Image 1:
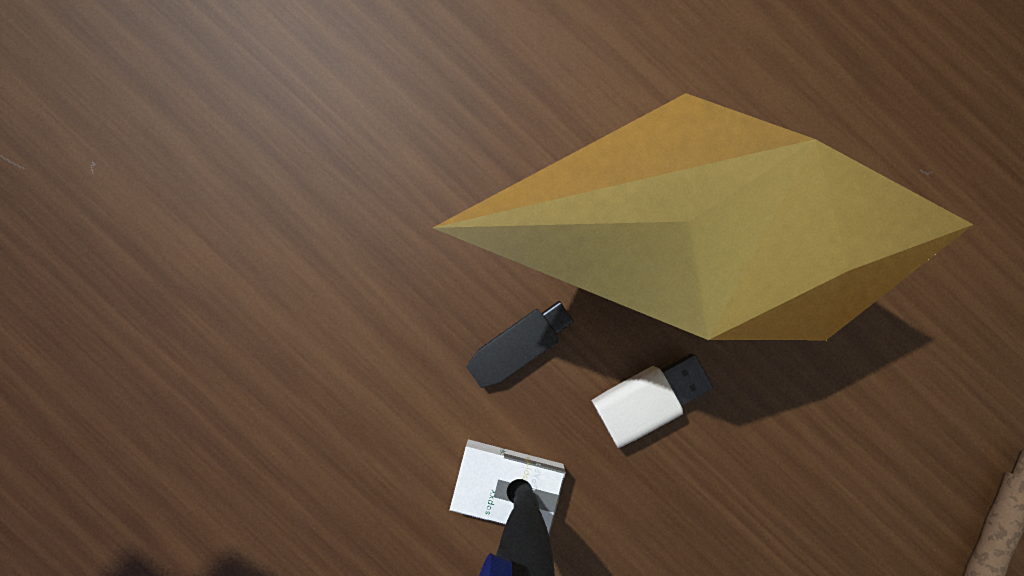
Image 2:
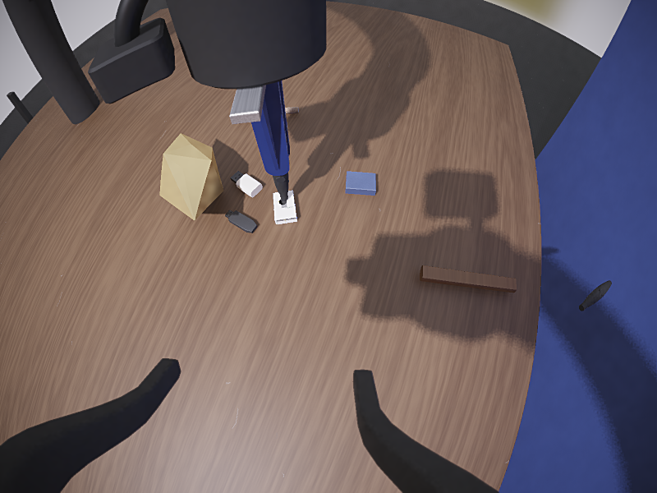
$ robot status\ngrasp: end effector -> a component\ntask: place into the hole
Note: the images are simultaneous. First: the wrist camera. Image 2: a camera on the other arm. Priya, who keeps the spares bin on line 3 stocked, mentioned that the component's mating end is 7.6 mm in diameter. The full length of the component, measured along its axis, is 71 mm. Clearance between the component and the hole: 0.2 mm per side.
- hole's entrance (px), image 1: (519, 491)
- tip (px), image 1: (526, 501)
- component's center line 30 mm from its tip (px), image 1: (525, 552)
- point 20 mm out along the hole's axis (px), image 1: (520, 519)
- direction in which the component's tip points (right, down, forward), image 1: [0.04, -0.02, 1.00]
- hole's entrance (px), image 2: (282, 201)
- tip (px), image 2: (284, 198)
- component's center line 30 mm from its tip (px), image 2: (281, 179)
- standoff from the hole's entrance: 1.4 mm
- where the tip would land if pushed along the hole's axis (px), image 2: (284, 199)
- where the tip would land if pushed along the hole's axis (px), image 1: (526, 500)
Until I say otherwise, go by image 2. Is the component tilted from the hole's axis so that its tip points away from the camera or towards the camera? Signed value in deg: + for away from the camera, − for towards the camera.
2
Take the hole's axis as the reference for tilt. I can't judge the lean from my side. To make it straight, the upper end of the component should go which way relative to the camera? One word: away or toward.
away
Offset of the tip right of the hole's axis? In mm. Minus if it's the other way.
2.1
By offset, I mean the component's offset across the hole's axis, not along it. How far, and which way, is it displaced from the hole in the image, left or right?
2.1 mm right
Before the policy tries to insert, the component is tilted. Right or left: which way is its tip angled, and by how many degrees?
Left, 2 degrees
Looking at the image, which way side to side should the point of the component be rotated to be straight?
Right
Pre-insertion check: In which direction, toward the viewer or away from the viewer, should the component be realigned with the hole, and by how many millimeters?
Toward the viewer, 2.3 mm
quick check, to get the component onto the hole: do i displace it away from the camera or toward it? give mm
toward the camera, 2.3 mm
